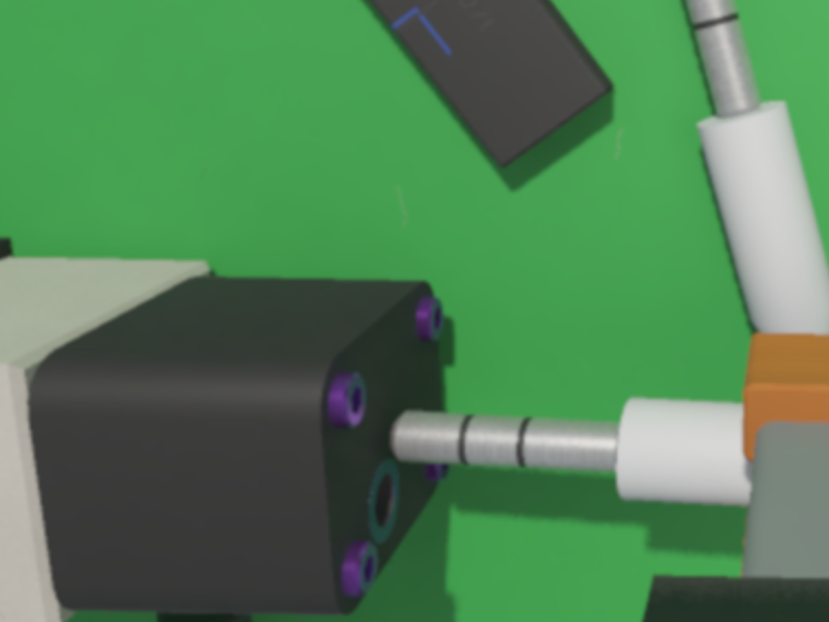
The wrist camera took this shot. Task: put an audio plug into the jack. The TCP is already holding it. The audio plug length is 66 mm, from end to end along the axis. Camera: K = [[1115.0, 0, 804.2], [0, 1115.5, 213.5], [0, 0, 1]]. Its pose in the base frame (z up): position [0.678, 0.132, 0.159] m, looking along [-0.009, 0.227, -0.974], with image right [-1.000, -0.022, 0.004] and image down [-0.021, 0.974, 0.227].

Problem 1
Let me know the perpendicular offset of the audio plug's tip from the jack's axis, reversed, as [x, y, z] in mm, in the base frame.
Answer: [0.0, 8.3, 1.6]

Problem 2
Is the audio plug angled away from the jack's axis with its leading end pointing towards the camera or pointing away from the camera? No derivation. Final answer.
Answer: Away

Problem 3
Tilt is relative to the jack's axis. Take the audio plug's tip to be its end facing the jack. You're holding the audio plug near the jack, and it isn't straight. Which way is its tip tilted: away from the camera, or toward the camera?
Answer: away

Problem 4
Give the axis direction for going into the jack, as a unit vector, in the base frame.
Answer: [1.00, 0.00, 0.00]

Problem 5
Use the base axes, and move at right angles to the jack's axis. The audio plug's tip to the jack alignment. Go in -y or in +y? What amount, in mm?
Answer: 8 mm +y

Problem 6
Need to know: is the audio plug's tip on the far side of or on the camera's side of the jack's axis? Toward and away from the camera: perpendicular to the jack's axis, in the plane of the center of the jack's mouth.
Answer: Camera's side

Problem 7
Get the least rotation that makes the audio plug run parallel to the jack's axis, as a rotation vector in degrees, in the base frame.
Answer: [0, -4, 0]

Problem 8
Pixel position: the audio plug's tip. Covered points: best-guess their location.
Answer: (398, 435)

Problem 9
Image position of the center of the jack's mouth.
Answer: (384, 500)

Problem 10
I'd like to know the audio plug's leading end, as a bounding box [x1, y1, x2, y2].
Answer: [390, 418, 405, 453]

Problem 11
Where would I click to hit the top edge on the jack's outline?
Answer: (387, 473)

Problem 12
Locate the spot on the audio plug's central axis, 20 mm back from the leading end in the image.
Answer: (550, 443)

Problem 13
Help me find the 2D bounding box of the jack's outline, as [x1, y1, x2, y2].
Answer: [374, 473, 394, 527]

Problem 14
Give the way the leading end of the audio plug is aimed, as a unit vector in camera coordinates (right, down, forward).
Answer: [-1.00, -0.04, 0.06]

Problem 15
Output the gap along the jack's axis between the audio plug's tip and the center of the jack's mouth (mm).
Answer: 2

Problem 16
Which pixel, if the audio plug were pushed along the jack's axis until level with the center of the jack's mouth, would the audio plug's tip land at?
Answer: (385, 435)

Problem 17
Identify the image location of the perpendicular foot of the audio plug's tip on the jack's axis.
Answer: (397, 500)
